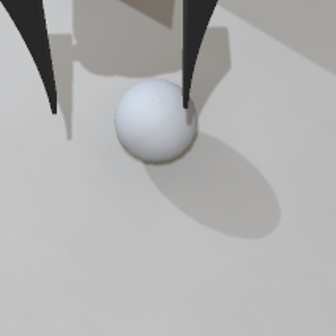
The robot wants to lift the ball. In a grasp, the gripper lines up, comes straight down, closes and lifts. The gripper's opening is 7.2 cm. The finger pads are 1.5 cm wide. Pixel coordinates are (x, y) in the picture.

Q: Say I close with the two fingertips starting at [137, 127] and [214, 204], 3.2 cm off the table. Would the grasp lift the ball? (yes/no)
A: no
